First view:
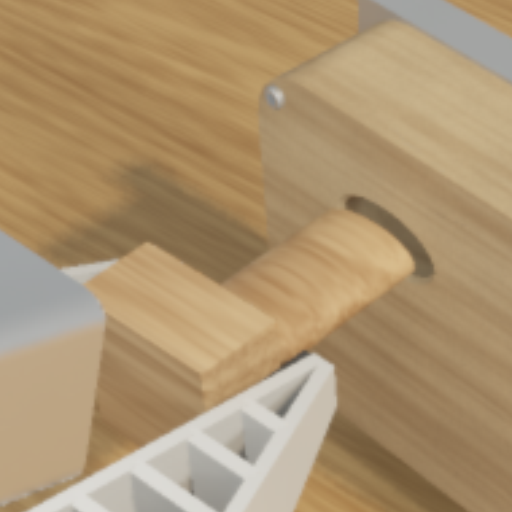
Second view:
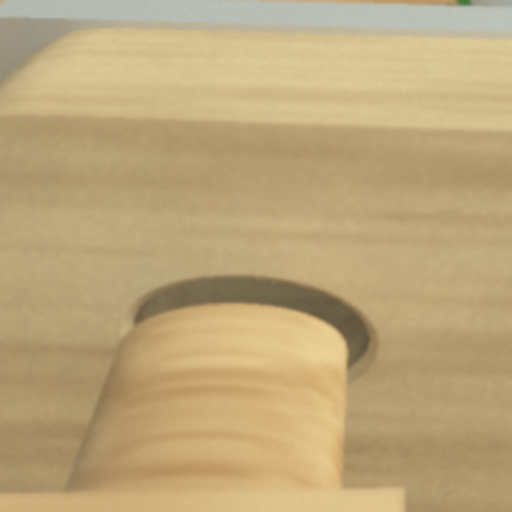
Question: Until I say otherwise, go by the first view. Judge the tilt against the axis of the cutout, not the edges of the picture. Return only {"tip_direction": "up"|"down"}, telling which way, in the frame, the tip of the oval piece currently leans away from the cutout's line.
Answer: {"tip_direction": "up"}
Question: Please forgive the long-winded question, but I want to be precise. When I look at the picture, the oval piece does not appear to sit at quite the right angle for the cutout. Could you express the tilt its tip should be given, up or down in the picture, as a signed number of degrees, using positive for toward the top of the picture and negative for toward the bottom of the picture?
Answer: -4°
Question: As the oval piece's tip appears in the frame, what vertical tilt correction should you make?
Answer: Tip tilted down
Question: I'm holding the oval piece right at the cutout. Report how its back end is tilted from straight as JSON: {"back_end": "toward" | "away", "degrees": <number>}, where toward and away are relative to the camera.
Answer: {"back_end": "toward", "degrees": 3}
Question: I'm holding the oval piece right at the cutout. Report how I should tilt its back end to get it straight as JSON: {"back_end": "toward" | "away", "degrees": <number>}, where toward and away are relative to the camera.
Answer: {"back_end": "away", "degrees": 3}
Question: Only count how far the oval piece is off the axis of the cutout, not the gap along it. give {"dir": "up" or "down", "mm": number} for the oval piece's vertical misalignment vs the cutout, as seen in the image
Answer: {"dir": "up", "mm": 1}
